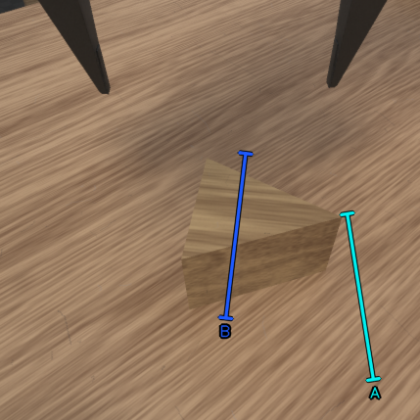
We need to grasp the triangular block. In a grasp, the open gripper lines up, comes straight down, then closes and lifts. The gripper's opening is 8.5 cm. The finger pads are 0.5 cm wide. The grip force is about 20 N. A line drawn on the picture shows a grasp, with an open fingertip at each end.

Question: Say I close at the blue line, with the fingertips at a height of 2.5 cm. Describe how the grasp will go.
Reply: It's held firmly, and lifts cleanly.
